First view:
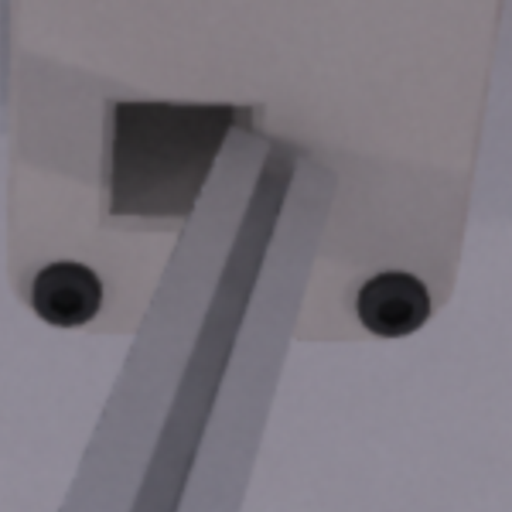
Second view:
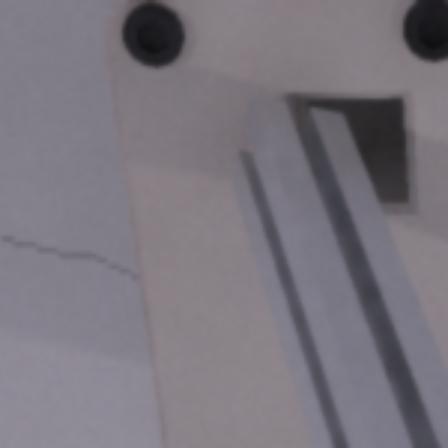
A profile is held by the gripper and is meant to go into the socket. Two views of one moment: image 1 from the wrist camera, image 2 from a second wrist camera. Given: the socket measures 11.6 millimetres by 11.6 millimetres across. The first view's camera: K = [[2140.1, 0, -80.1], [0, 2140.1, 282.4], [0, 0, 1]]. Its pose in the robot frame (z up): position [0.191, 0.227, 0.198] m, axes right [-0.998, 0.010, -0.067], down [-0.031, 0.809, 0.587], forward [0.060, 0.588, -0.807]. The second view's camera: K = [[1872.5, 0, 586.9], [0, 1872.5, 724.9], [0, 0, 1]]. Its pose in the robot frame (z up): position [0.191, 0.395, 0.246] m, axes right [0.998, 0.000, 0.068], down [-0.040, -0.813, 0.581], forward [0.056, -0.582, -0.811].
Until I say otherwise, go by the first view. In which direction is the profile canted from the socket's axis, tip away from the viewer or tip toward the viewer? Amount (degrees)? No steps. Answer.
away, 12°

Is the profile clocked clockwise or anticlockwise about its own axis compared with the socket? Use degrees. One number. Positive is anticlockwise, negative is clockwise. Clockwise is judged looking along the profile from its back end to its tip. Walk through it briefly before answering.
Across its tip, its midline runs from [207, 174] to [315, 222]
Matched to the socket, that would run from [203, 190] to [320, 206]
So it's rolled about 19° clockwise
So: -19

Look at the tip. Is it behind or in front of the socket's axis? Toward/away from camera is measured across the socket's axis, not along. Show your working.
The first view: tip at [261, 198], socket at [180, 167]
The second view: tip at [286, 147], socket at [353, 155]
Let g be the gap along the axis, d the offset away from the first view's camera, and s the offset to the right in the first view
s ≈ 6.6 mm
In the first view it looks 3.0 mm out along the axis: 0.54 g + 0.84 d - 0.03 s = 3.0
In the second view it looks 0.2 mm out along the axis: 0.32 g - 0.9 d + 0.29 s = 0.2
Solving: g = 1.9 mm, d = 2.6 mm
So: behind

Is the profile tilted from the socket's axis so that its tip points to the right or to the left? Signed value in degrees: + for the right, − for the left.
+11

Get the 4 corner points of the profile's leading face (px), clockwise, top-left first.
[231, 124], [340, 174], [291, 270], [185, 221]

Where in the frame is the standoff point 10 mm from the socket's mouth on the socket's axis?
[184, 233]

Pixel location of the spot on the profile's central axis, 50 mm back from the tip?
[152, 492]

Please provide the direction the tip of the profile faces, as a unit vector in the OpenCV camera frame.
[0.28, -0.42, 0.86]

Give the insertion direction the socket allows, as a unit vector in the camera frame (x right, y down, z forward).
[0.07, -0.59, 0.81]

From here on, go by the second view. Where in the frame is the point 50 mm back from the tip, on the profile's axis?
[382, 417]

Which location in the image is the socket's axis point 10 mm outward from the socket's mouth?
[349, 187]

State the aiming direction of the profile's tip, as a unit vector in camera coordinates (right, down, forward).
[-0.28, -0.69, 0.67]

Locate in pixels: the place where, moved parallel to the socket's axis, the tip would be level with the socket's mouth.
[287, 141]

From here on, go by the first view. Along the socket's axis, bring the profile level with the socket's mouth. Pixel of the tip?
[260, 185]

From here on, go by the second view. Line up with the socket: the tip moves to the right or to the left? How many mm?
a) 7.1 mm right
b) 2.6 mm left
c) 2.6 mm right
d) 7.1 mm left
a

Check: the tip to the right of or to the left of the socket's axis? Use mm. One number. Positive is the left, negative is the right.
+7.1

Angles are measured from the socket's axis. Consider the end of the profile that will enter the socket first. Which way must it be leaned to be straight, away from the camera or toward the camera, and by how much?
Away from the camera, 7°
